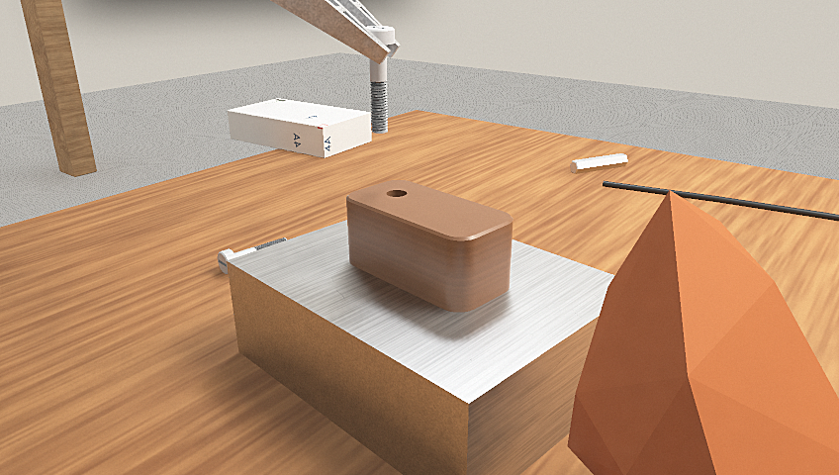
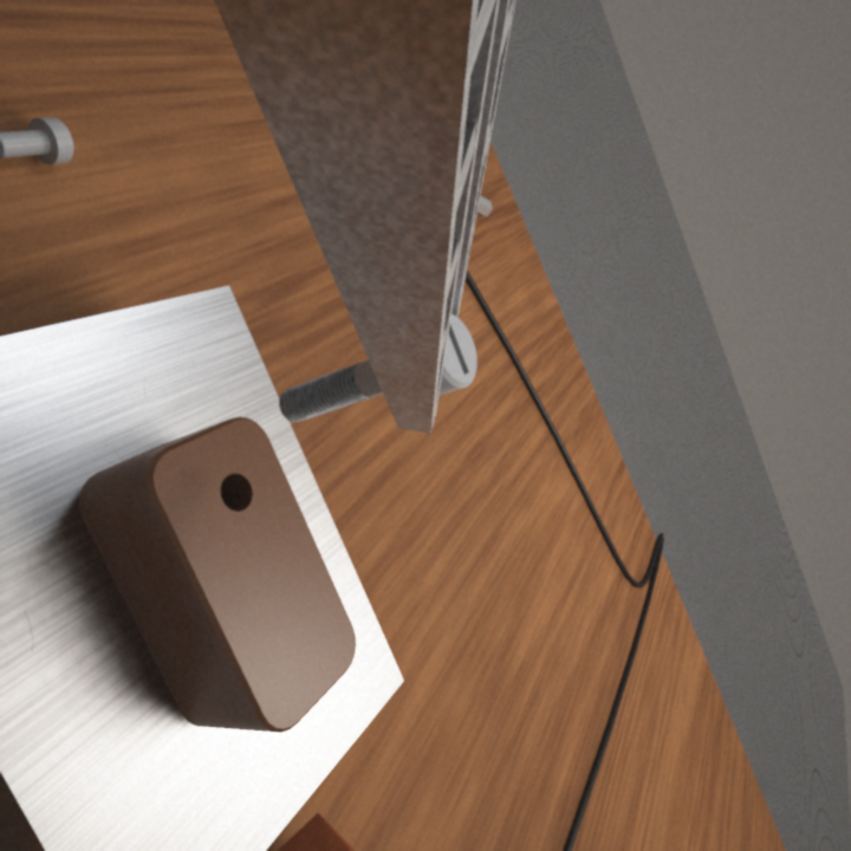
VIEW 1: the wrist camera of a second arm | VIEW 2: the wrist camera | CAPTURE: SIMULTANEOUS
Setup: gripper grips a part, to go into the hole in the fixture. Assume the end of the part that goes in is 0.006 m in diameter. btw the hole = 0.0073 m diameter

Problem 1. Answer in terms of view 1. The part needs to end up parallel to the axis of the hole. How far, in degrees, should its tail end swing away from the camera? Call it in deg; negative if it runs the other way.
0
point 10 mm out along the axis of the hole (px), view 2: (270, 483)
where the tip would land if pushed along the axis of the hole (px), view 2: (223, 430)
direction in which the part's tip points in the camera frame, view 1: [0.00, 0.92, 0.40]
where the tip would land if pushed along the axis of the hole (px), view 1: (381, 183)
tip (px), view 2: (291, 406)
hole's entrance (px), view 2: (236, 492)
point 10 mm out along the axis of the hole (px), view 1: (396, 166)
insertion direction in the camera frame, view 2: [-0.78, 0.22, 0.58]
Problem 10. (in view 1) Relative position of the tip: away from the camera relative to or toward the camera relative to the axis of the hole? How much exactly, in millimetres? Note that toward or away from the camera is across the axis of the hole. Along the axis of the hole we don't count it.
away, 10.7 mm
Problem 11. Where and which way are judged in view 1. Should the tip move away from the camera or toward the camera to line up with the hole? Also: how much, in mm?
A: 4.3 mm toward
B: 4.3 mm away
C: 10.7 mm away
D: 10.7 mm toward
D
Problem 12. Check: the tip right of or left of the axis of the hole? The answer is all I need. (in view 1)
left
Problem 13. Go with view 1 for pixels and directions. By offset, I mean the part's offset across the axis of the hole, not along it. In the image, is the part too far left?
Yes
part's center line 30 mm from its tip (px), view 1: (377, 43)
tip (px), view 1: (379, 131)
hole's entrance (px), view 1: (396, 193)
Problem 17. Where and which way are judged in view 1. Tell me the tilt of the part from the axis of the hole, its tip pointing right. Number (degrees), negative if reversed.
0
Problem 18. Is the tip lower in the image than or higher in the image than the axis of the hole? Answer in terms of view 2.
higher
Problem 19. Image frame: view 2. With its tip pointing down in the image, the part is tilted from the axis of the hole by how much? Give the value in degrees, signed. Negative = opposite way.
0
